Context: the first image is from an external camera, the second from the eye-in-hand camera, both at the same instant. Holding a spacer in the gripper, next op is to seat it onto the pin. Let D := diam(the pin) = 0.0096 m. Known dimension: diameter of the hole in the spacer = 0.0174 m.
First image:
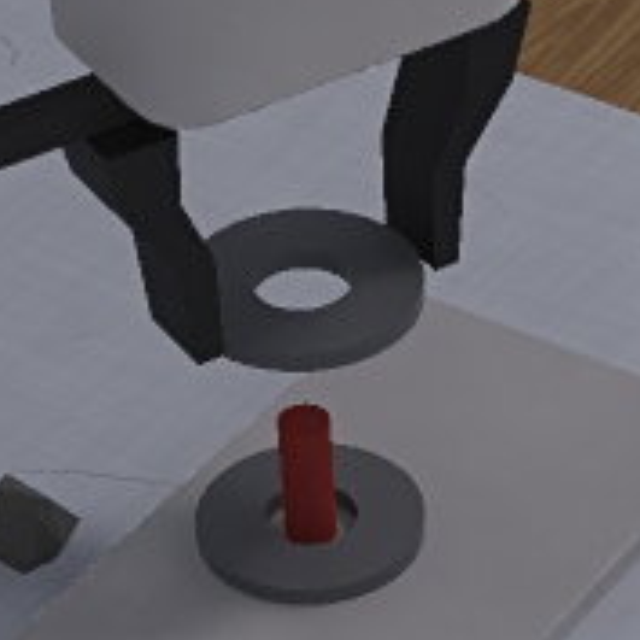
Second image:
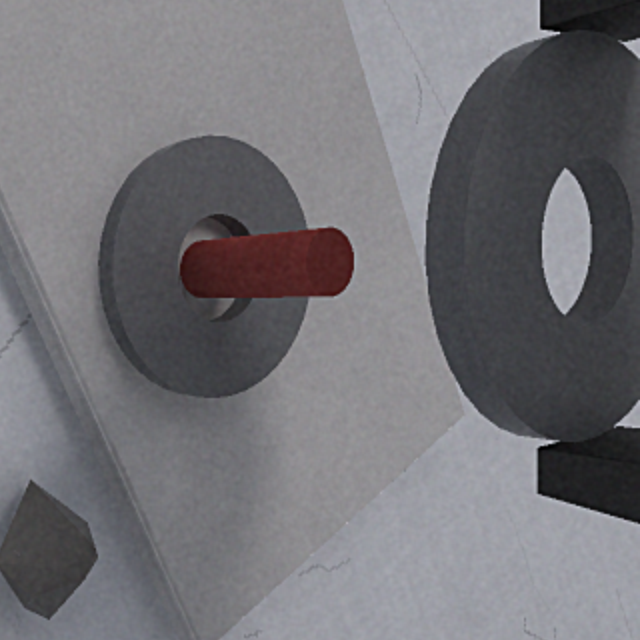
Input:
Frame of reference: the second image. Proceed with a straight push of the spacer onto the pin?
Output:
Yes. It's lined up and straight, so guide it straight on.

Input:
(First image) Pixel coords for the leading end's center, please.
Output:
(303, 298)

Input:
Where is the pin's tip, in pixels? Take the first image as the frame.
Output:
(303, 420)

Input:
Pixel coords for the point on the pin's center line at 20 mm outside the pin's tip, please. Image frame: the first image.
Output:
(297, 328)

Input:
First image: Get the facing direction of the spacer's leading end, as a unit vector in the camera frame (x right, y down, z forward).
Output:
[0.01, 0.70, 0.72]

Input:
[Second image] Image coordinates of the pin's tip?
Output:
(330, 262)

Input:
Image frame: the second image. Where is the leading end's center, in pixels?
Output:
(547, 243)

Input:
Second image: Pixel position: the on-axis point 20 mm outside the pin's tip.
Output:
(474, 254)

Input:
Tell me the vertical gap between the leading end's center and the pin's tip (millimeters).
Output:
27.0 mm

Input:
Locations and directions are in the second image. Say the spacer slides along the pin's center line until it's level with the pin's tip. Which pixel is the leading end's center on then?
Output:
(338, 256)

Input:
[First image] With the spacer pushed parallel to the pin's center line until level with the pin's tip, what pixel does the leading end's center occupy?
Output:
(311, 423)

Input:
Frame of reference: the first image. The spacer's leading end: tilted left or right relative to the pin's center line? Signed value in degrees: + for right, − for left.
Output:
0
